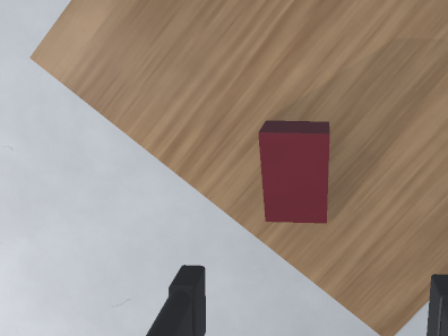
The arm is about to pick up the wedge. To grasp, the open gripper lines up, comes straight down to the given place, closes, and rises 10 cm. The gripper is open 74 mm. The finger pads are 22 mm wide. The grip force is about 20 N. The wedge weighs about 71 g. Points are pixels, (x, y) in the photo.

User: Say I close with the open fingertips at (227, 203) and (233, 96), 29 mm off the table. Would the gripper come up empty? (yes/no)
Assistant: yes
